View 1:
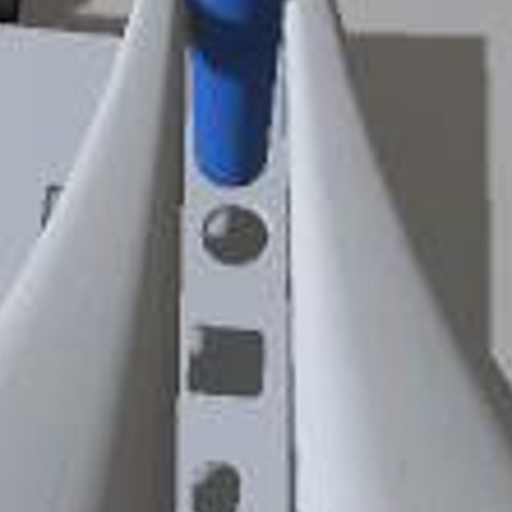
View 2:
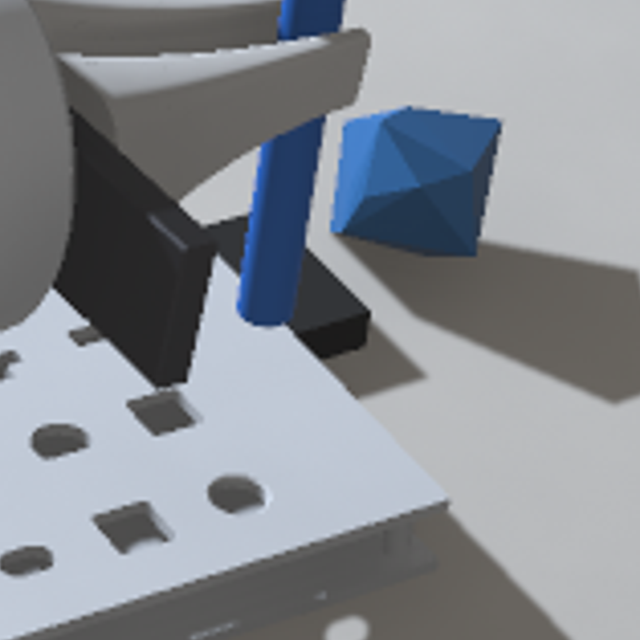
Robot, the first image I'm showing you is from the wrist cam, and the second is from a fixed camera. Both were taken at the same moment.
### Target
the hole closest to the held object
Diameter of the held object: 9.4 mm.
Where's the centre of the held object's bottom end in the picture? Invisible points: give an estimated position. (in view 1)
(231, 155)

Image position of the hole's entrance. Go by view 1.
(237, 233)

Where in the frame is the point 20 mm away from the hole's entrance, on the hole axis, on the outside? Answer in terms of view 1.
(236, 198)

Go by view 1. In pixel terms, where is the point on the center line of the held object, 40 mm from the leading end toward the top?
(234, 33)

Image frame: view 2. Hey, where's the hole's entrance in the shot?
(238, 494)

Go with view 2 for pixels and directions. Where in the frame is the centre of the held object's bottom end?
(264, 309)

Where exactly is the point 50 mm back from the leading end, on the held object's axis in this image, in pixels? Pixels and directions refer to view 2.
(306, 47)

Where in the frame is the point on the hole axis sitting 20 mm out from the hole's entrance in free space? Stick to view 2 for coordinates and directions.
(252, 401)

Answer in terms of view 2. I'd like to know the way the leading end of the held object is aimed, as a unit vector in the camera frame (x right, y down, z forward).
[-0.03, 0.70, 0.72]

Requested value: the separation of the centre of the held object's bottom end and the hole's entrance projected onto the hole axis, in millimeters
38.3 mm

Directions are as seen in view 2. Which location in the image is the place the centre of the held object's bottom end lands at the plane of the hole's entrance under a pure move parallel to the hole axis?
(239, 491)

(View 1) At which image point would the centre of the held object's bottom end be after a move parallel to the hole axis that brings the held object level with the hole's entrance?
(233, 230)

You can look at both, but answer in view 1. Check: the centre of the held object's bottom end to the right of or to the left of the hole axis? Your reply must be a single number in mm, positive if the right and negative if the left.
-0.6
